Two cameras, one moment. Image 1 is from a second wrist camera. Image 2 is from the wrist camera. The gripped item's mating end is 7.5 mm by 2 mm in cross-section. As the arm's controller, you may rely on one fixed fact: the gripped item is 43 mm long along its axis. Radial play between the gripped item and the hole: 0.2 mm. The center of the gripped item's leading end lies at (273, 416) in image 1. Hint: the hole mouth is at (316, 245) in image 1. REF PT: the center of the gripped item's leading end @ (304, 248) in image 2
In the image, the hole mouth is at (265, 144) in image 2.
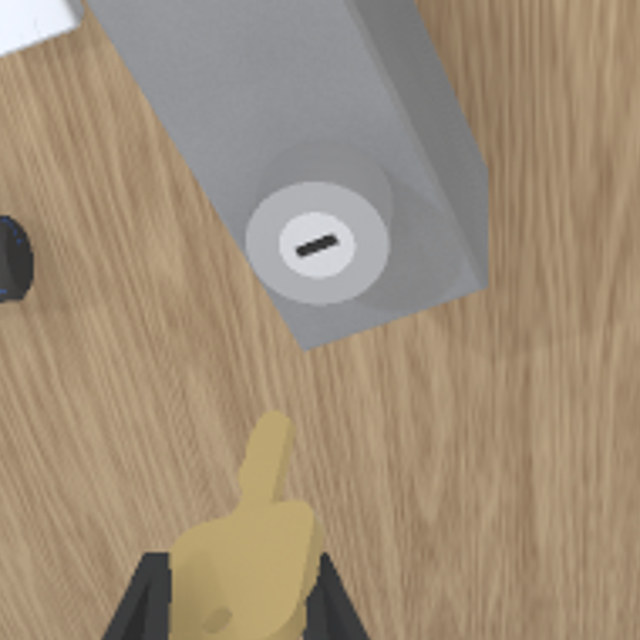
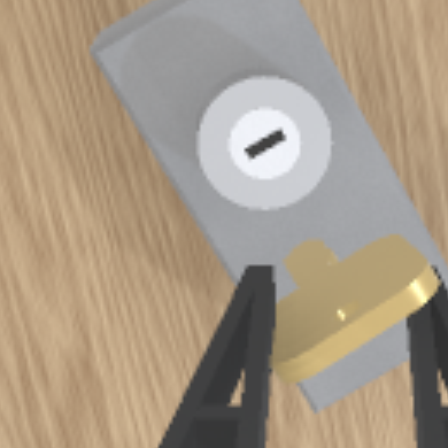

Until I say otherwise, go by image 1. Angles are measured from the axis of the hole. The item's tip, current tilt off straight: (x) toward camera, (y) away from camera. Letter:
x

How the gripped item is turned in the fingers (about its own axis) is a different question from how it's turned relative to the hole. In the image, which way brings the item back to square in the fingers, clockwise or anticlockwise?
clockwise

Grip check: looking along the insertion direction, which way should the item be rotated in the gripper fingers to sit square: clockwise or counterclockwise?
Clockwise

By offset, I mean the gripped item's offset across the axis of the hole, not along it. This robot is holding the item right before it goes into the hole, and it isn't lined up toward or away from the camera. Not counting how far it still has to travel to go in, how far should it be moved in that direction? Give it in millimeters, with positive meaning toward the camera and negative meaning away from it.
-6 mm

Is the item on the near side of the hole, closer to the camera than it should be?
Yes

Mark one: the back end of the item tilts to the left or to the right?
left

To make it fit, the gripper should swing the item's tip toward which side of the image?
Left

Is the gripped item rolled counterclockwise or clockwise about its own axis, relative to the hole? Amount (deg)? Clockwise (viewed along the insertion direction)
1.4° counterclockwise
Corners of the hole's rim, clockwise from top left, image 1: (294, 248), (333, 232), (339, 243), (300, 258)
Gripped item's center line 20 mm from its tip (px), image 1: (249, 518)
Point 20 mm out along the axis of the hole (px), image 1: (306, 314)
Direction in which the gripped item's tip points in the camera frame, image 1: [0.18, -0.75, 0.64]
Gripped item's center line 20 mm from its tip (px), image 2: (327, 282)
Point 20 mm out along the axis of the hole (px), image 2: (273, 164)
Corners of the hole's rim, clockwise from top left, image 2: (243, 149), (280, 128), (286, 138), (250, 159)
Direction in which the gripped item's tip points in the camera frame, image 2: [-0.18, -0.23, 0.96]
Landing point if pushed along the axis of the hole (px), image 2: (275, 177)
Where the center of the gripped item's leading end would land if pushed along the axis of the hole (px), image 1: (308, 212)

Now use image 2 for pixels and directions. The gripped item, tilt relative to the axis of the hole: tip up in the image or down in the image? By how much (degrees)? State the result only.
1.7° down

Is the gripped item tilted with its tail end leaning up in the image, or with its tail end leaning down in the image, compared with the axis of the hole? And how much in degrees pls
1.7° up

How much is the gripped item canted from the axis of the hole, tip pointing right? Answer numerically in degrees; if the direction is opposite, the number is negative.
-2.7
